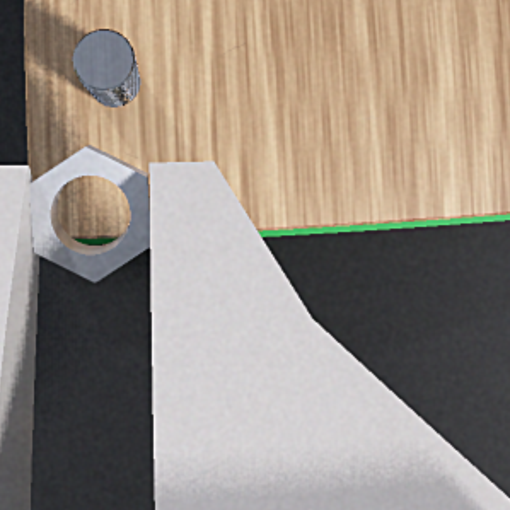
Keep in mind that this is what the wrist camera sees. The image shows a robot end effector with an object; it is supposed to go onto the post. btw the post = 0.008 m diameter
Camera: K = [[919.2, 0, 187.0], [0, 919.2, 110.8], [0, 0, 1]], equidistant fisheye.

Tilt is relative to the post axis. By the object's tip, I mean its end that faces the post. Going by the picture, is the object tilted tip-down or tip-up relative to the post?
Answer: tip-up
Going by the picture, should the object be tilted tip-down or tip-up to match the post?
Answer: tip-down
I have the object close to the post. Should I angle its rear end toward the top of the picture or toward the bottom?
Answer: Top
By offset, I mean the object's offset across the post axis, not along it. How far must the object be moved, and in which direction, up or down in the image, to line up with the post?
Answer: 18 mm up
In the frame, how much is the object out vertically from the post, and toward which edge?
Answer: 18 mm, toward the bottom edge
